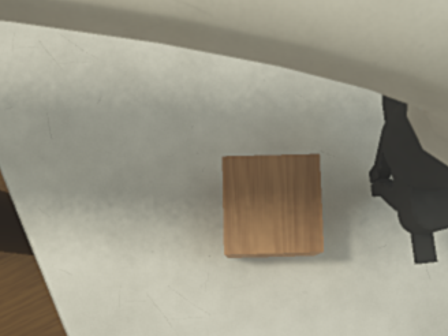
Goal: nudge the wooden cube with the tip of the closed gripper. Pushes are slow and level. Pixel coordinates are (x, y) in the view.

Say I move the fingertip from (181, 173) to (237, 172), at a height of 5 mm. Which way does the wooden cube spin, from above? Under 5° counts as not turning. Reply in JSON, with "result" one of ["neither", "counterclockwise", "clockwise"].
{"result": "clockwise"}
